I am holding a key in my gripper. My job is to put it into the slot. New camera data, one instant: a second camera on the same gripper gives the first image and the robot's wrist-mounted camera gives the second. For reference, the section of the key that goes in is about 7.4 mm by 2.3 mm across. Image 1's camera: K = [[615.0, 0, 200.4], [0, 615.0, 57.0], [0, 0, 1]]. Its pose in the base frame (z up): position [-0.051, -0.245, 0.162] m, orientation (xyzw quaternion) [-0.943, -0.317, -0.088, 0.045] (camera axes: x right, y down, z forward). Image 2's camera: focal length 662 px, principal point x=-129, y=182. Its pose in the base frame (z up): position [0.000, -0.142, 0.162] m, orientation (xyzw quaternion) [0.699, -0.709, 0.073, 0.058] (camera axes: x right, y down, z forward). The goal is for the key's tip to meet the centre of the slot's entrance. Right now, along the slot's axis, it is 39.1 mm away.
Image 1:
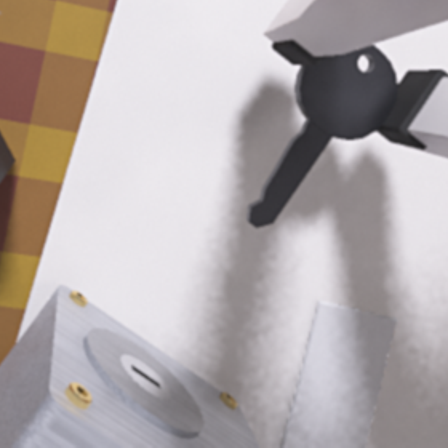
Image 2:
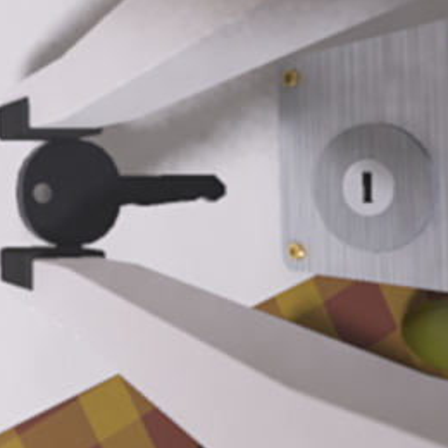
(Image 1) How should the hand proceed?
It's lined up and straight, so slide it straight in.
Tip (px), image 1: x=251, y=224
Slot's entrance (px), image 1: x=145, y=376
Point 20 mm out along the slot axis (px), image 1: x=200, y=297
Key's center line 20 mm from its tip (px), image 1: x=302, y=151
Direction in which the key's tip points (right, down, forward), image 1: [-0.59, 0.80, -0.13]
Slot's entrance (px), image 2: x=367, y=187
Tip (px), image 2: x=222, y=190
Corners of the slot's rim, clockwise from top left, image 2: x=361, y=171, x=371, y=171, x=372, y=203, x=363, y=203
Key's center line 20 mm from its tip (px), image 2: x=143, y=191
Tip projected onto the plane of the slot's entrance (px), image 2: x=367, y=187
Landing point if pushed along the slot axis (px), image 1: x=145, y=376
